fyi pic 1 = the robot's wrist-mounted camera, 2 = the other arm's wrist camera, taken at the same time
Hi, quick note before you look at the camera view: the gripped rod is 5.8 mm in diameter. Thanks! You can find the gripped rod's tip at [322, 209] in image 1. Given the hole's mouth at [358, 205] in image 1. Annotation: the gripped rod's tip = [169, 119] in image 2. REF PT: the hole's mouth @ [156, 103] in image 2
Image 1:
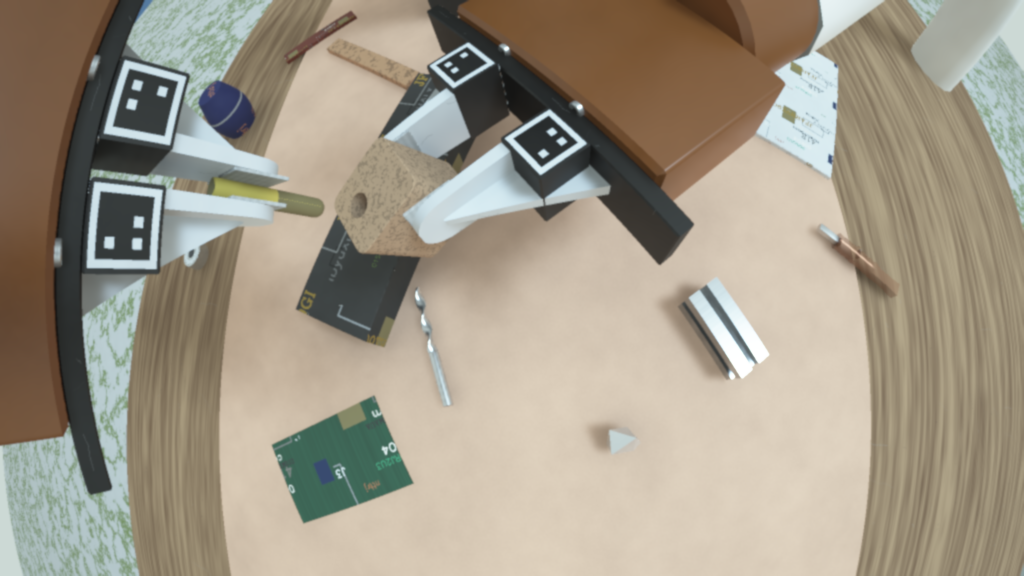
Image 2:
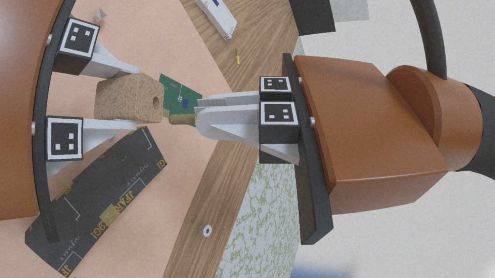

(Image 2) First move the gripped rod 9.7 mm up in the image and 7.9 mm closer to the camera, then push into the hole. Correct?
No. Swing the gripped rod's back end 2 degrees farther from the camera, pivoting on its leading end. Then make that move, and slide it straight in.
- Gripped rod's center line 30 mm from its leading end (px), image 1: [233, 192]
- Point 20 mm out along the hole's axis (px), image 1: [300, 195]
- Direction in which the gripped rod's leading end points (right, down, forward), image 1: [0.41, 0.01, 0.91]
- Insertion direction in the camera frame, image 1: [0.43, -0.03, 0.90]
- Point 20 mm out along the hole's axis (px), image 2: [189, 100]
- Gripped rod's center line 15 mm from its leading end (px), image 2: [192, 119]
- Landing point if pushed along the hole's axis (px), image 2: [163, 119]
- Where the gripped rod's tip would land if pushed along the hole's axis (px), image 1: [332, 210]
